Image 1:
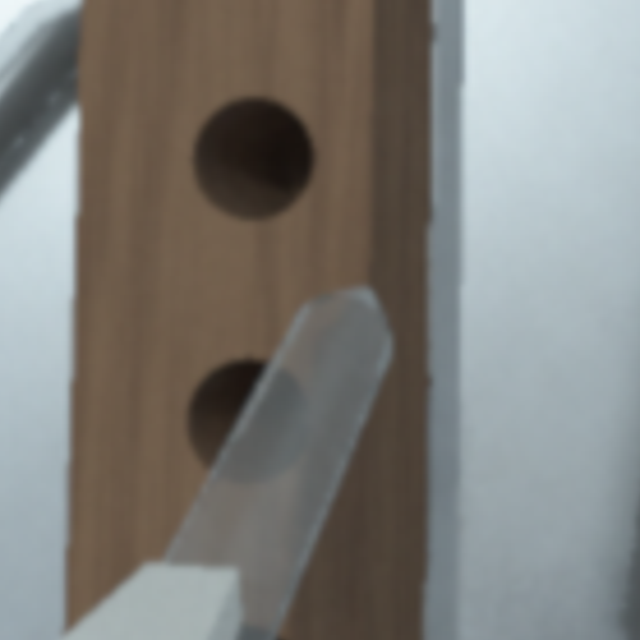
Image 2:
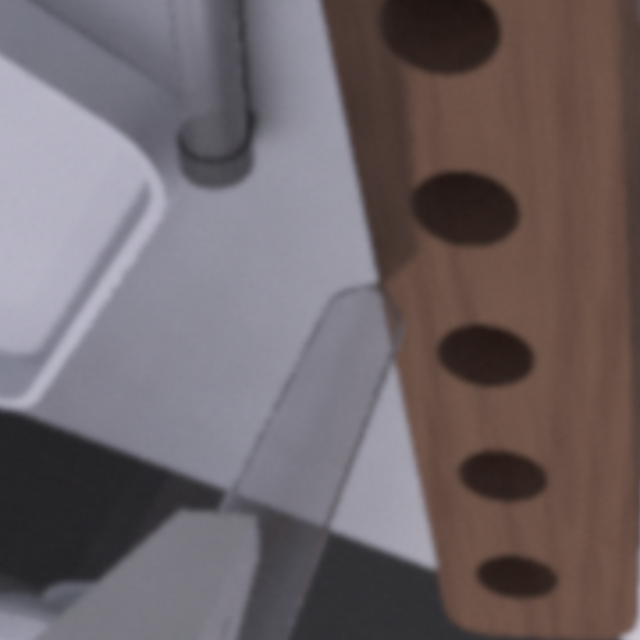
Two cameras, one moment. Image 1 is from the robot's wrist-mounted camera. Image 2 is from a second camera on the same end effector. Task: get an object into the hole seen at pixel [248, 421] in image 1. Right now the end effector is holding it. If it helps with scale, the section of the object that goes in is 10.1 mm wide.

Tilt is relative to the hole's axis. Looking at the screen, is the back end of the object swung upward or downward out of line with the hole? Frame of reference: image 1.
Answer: downward
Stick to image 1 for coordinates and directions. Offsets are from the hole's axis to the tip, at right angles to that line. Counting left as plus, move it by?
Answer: 12 mm
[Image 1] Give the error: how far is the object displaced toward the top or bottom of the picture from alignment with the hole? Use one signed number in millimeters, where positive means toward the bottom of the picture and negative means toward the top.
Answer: -13 mm
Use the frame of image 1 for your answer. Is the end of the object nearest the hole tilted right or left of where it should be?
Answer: right
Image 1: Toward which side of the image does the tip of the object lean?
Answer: Right
